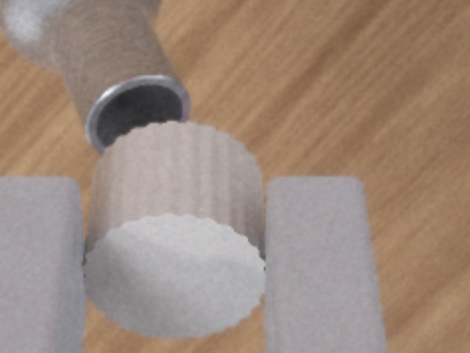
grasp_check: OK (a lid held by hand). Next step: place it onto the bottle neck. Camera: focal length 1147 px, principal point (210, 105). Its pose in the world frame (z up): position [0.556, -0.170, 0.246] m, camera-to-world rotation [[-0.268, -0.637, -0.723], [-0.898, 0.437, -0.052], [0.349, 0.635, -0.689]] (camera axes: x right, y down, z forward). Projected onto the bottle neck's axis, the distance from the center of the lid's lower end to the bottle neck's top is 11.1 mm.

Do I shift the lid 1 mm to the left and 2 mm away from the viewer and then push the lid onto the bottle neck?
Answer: No. That move goes the wrong way. Swing the lid's rear end 19° to the right and 9° away from the viewer, pivoting on its leading end. Move the lid 1 mm to the left and 2 mm toward the viewer. Then slide it straight on.

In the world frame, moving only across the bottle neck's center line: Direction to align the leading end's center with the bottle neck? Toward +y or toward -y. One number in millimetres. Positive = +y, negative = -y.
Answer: 1

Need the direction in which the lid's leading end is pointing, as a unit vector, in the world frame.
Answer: [-0.15, -0.32, -0.94]

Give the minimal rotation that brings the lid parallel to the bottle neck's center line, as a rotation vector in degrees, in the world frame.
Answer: [19, -9, 0]

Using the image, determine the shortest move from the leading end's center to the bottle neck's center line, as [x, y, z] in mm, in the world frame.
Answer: [2.2, 0.7, 0.0]

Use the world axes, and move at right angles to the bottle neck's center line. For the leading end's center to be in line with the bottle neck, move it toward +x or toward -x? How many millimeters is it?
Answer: 2 mm +x
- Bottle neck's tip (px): (139, 120)
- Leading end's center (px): (177, 185)
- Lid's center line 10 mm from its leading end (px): (175, 243)
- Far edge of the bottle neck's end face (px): (156, 153)
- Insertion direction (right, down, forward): [-0.35, -0.64, 0.69]
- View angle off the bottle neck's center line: 45°
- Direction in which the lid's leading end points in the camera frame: [0.00, -0.63, 0.77]
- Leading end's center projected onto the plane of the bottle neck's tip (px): (150, 128)
